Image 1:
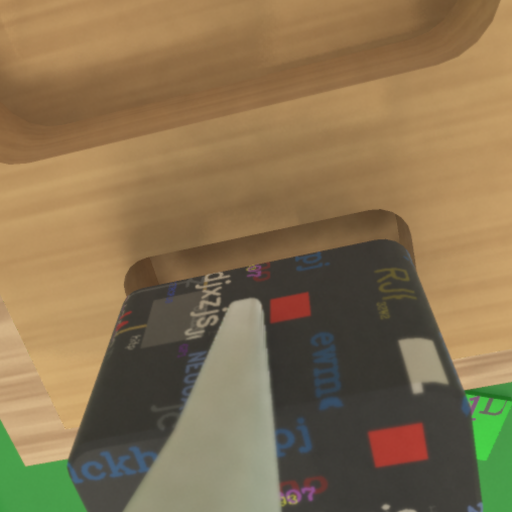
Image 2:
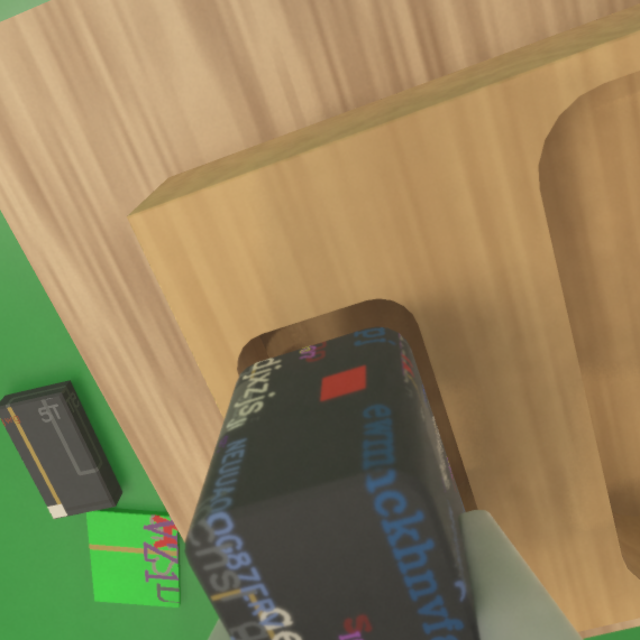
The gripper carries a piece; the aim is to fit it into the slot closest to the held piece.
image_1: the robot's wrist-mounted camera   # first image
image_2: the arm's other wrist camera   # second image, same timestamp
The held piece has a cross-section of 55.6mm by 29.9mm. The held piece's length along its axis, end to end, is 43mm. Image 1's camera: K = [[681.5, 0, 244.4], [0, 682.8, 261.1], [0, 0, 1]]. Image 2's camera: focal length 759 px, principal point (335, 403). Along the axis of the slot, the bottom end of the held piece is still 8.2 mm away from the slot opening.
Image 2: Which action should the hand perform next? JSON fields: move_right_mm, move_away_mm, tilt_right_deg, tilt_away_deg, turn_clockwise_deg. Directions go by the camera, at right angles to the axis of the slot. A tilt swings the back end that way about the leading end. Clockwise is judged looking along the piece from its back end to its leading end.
{"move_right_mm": 0.4, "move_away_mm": 0.1, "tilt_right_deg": 0, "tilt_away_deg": 0, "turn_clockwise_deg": 0}
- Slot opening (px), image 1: (274, 304)
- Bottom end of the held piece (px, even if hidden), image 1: (274, 328)
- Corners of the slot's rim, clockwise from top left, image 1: (114, 264), (406, 202), (427, 342), (162, 390)
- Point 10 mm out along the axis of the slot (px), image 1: (275, 331)
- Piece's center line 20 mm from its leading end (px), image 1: (275, 394)
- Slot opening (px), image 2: (367, 456)
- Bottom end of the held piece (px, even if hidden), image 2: (365, 481)
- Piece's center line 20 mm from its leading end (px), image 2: (366, 554)
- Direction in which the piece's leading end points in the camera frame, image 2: [0.03, -0.47, 0.88]
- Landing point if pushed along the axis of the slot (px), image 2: (365, 456)
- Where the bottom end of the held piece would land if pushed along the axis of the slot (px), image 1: (273, 305)
